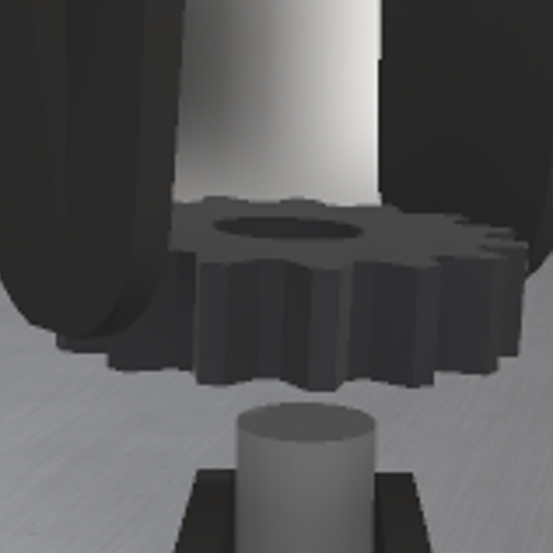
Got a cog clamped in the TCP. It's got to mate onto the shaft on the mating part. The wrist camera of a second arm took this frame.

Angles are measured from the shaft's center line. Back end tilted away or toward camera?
away
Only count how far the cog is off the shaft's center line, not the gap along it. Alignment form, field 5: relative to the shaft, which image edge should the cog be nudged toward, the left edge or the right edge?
Right edge
